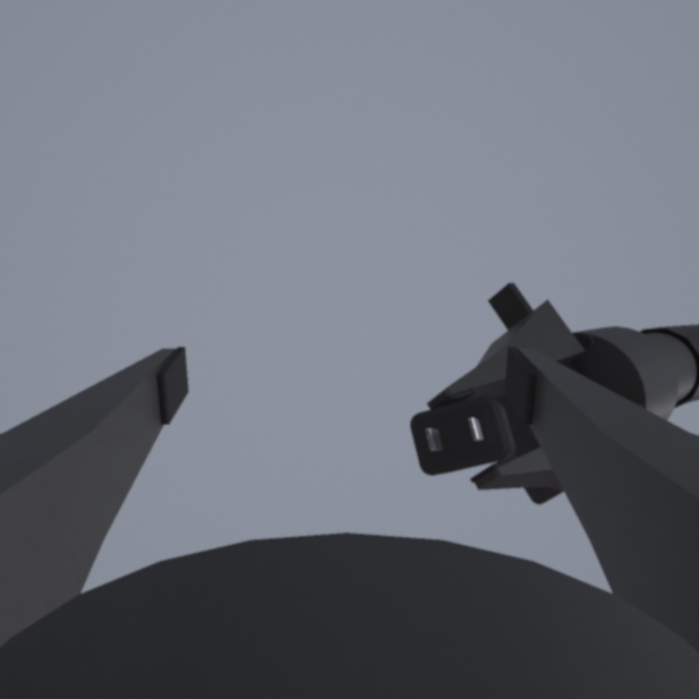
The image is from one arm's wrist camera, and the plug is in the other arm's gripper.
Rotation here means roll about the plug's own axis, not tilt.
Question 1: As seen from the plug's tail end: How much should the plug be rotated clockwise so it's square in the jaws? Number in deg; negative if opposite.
17
